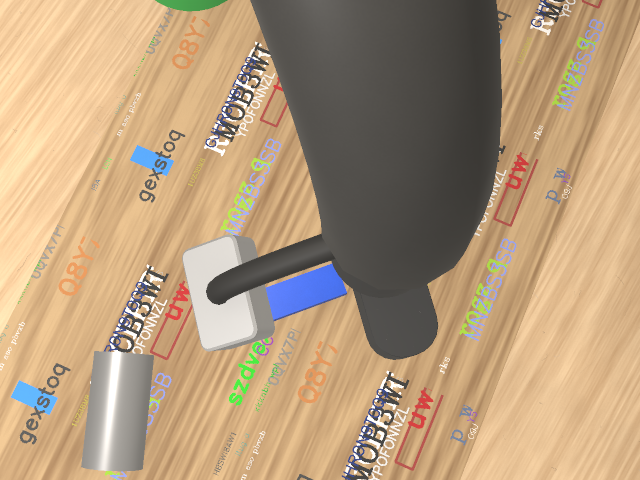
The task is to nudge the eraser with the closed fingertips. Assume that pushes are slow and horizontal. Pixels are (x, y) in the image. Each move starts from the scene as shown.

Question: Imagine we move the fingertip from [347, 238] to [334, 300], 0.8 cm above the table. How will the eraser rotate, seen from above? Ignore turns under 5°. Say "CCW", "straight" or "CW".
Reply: CW

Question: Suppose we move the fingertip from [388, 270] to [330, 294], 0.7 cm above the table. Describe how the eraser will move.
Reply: It slides, and turns clockwise by about 10° (seen from above).

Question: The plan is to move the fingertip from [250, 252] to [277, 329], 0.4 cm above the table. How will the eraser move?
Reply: It slides, and turns counterclockwise by about 55° (seen from above).
